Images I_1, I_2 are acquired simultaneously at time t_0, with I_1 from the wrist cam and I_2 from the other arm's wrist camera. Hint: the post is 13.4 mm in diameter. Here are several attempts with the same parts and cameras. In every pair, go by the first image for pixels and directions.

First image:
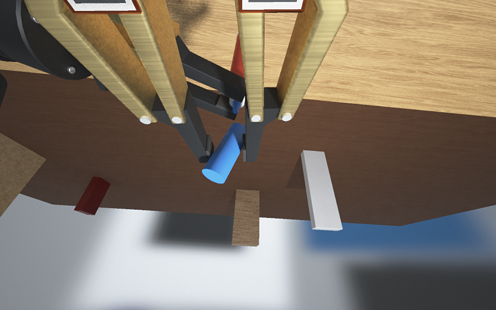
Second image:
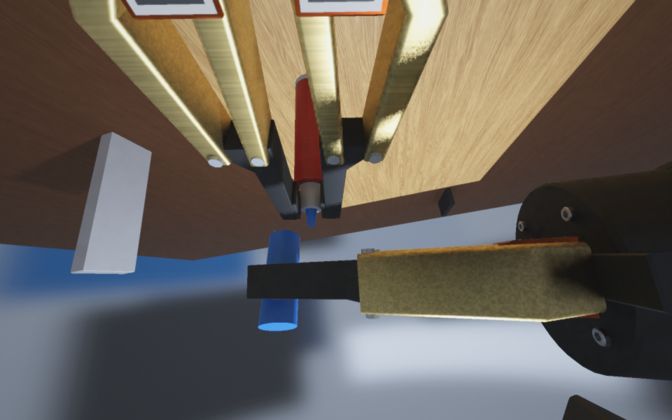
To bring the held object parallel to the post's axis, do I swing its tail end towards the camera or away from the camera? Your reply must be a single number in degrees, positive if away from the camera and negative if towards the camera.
5
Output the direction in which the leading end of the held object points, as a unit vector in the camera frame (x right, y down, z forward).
[0.37, -0.75, 0.55]

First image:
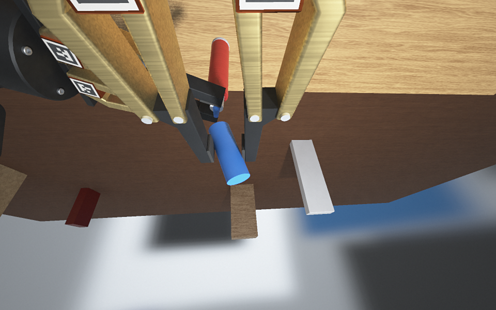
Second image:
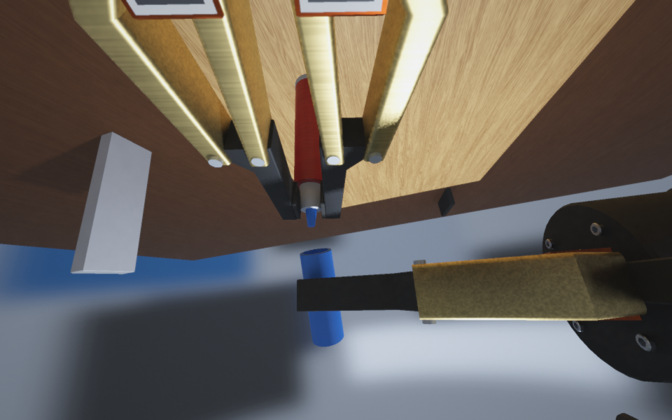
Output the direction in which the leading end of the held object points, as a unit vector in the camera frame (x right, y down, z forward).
[-0.37, -0.83, 0.42]

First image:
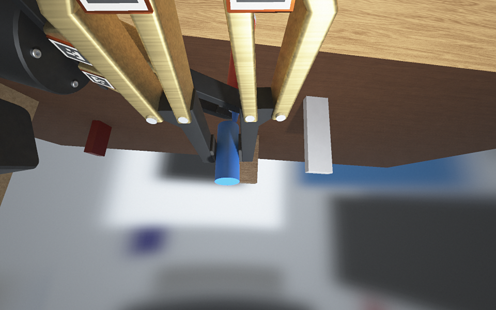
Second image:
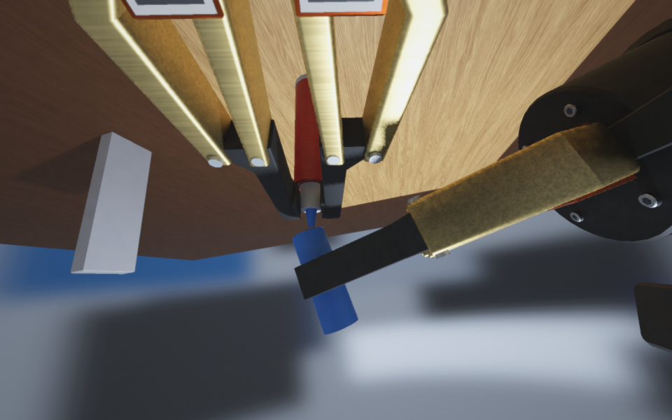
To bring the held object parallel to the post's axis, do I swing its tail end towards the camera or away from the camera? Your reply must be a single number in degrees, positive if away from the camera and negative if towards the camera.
18
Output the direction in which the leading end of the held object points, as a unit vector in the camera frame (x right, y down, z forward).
[-0.03, -0.89, 0.45]
